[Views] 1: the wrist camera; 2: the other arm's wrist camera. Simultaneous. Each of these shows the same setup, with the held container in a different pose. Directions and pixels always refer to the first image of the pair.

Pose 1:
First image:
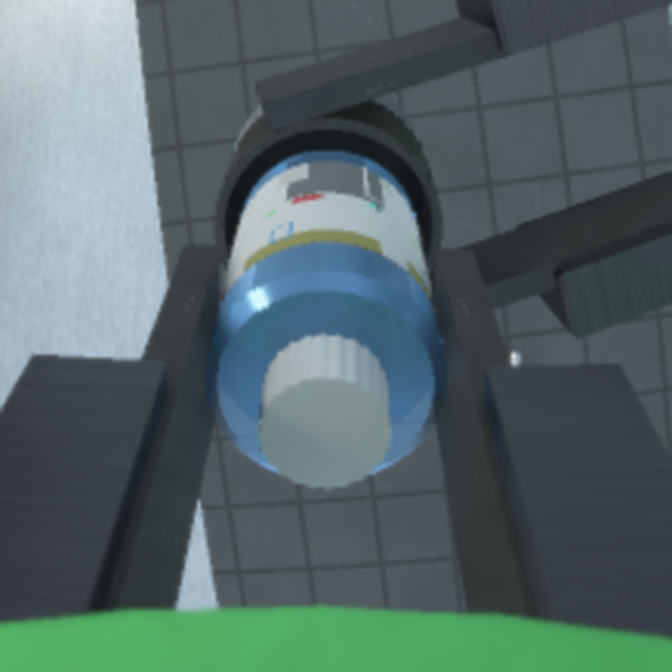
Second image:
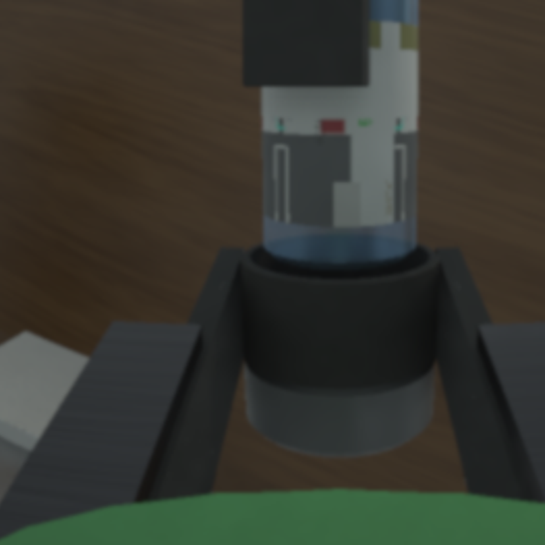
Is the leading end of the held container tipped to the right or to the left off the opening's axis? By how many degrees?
0°

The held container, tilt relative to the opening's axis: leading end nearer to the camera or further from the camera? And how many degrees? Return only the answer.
0°

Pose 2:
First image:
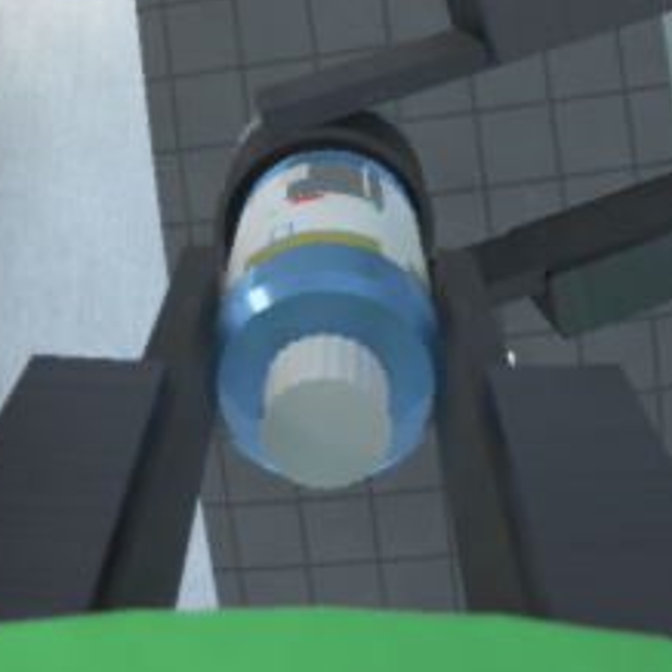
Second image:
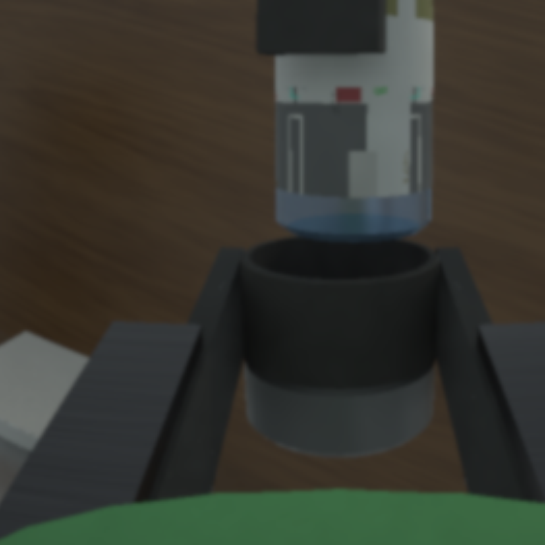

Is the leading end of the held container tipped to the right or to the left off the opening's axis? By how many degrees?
0°

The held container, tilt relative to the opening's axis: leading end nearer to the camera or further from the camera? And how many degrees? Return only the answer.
0°
